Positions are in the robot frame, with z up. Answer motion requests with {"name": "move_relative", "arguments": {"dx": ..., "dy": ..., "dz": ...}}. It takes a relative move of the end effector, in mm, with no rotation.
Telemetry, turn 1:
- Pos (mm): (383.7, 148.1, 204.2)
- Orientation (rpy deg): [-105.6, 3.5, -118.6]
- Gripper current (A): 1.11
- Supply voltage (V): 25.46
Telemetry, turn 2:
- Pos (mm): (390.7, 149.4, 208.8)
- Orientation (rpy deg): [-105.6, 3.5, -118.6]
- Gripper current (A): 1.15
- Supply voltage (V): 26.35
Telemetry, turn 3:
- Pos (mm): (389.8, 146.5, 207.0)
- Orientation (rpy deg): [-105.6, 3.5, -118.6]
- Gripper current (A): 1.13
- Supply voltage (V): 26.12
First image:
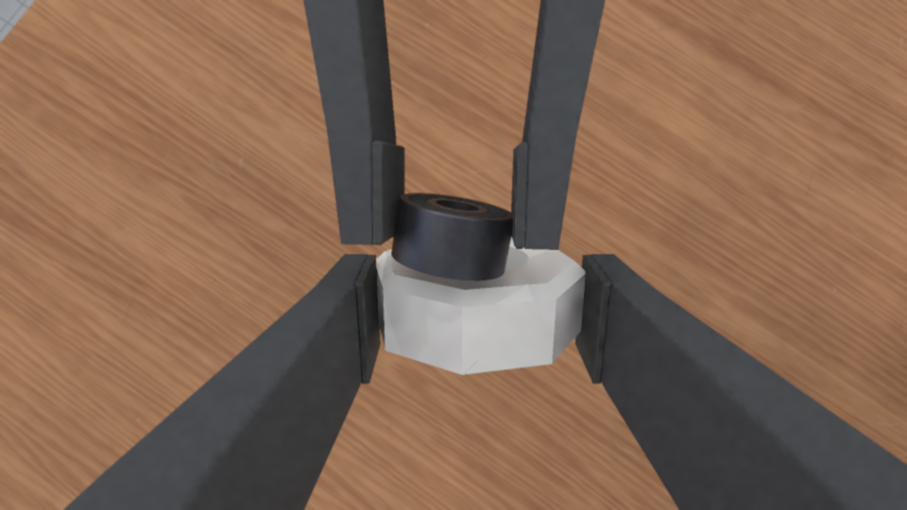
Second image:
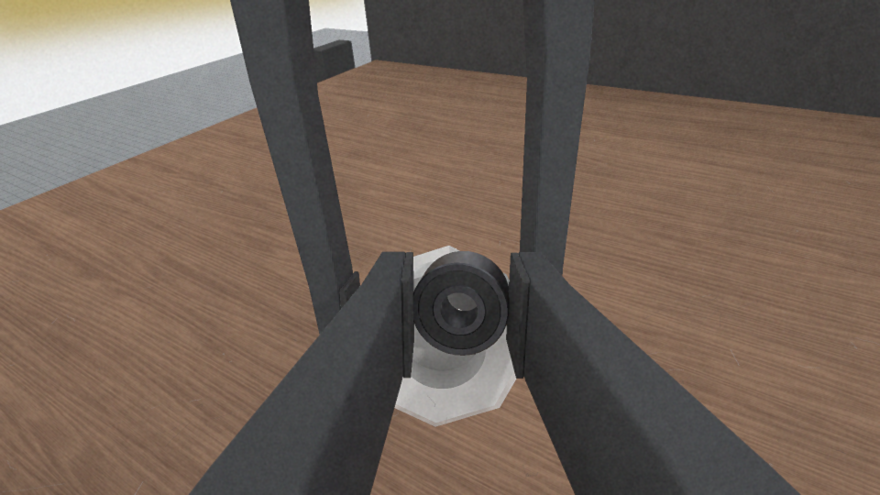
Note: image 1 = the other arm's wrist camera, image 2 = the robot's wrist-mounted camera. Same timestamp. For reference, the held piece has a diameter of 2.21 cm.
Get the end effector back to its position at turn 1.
{"name": "move_relative", "arguments": {"dx": -6.1, "dy": 1.6, "dz": -2.8}}

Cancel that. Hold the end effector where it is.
{"name": "move_relative", "arguments": {"dx": 0.0, "dy": 0.0, "dz": 0.0}}
